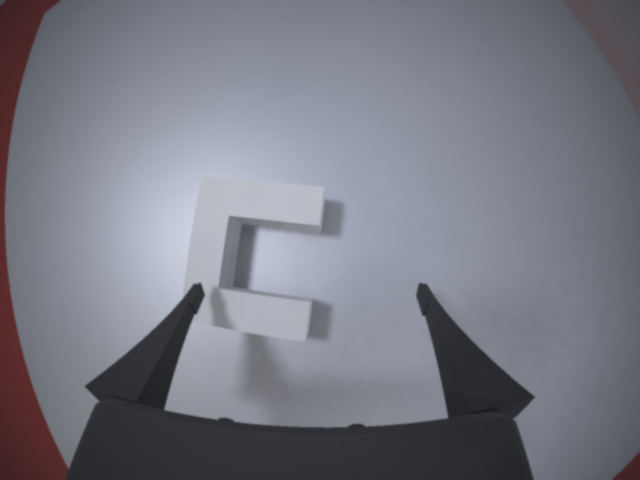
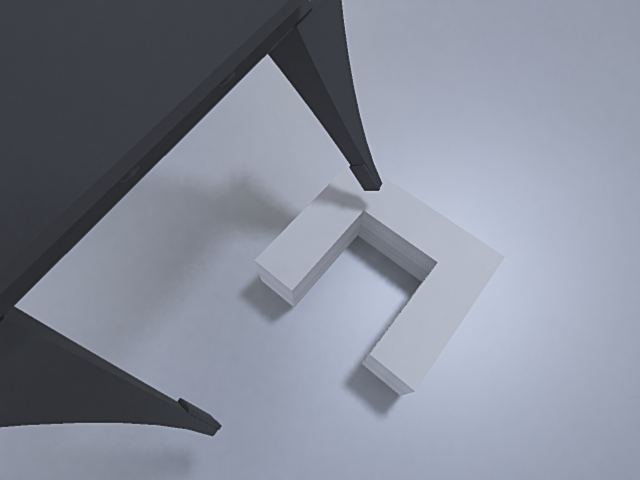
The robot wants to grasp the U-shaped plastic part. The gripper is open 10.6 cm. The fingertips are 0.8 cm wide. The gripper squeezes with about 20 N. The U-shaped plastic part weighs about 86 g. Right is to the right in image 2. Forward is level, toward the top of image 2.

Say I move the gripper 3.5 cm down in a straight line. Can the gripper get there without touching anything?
No.
